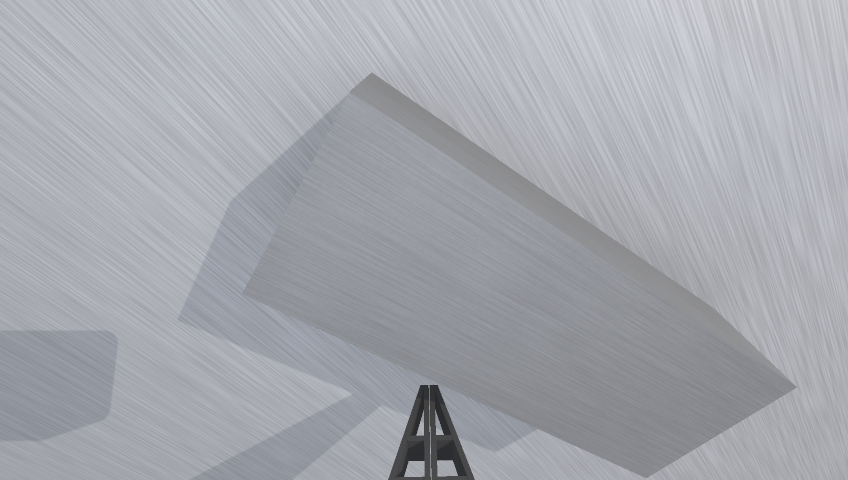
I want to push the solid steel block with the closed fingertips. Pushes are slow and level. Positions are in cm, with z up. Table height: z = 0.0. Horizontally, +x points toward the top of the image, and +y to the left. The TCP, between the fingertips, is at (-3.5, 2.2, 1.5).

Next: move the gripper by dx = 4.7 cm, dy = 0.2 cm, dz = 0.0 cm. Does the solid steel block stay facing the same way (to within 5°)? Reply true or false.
false
